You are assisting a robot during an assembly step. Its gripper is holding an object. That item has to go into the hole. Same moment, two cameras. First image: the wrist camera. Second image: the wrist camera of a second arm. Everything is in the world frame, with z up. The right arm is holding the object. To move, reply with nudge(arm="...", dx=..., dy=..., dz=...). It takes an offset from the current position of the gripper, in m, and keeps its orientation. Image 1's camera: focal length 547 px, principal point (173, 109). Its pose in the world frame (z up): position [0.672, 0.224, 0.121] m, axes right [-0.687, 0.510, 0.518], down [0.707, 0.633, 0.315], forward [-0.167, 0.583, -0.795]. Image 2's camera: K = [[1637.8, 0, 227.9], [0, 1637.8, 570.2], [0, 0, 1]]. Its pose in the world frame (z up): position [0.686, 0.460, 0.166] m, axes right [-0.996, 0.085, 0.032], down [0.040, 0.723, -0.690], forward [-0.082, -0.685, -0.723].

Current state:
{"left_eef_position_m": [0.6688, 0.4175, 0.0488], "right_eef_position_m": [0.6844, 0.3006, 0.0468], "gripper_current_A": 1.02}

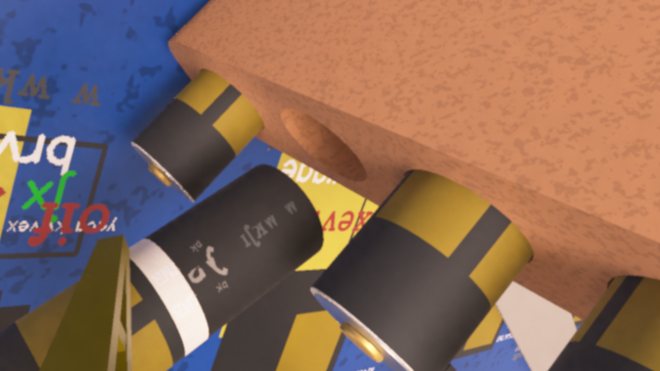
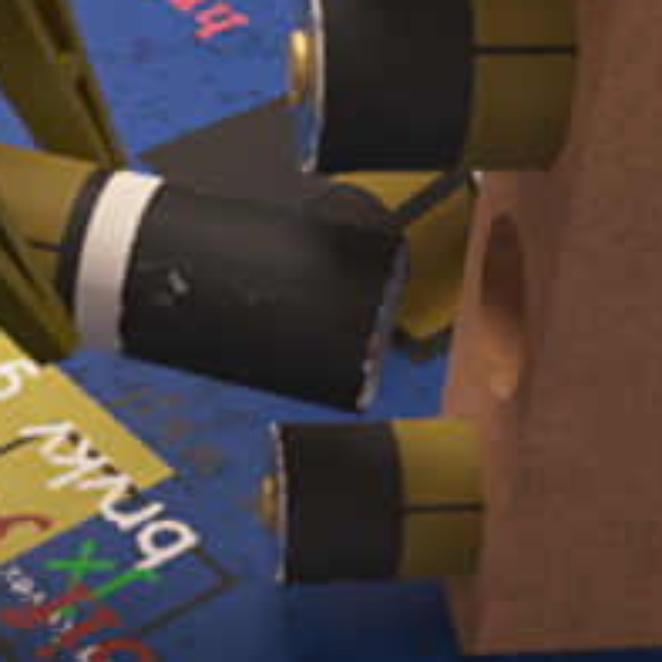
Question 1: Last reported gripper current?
1.02 A
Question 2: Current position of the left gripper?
[0.6688, 0.4175, 0.0488]
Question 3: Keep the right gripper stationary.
nudge(arm="right", dx=0.0000, dy=0.0000, dz=0.0000)
